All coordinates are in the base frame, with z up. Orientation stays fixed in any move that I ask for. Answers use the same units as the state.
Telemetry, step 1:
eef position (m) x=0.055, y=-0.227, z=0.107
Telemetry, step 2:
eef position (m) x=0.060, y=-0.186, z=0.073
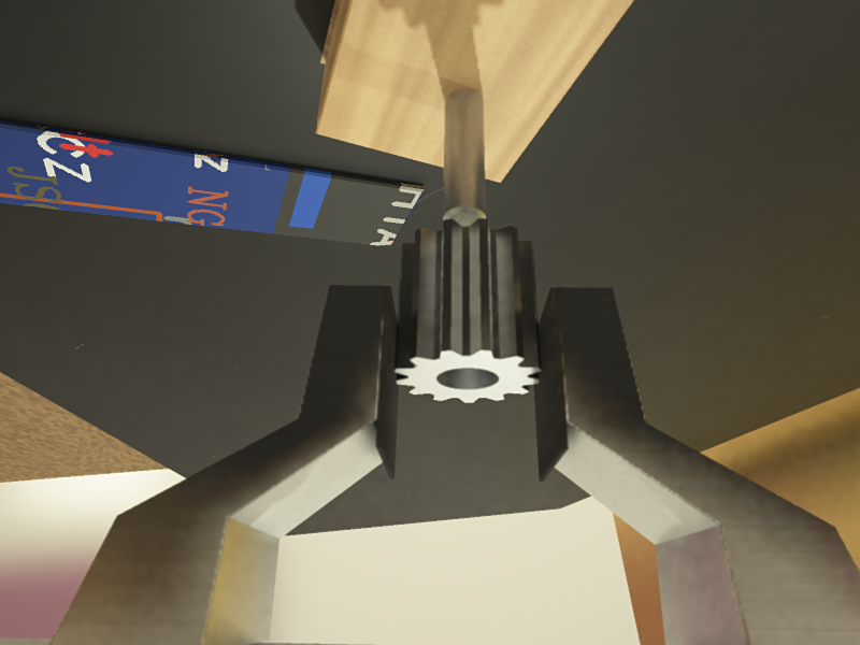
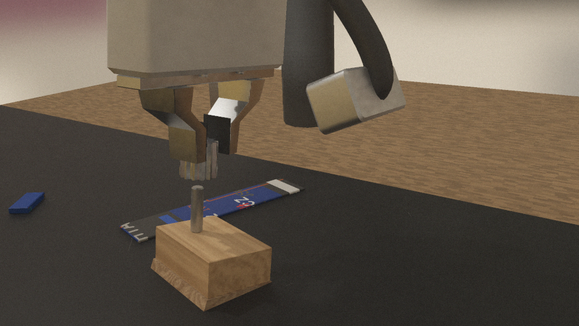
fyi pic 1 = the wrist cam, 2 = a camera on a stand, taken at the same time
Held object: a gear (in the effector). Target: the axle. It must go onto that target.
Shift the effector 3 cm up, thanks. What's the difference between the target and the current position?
x=0.000, y=0.000, z=0.030
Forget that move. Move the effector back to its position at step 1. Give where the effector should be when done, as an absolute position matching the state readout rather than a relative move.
x=0.055, y=-0.227, z=0.107
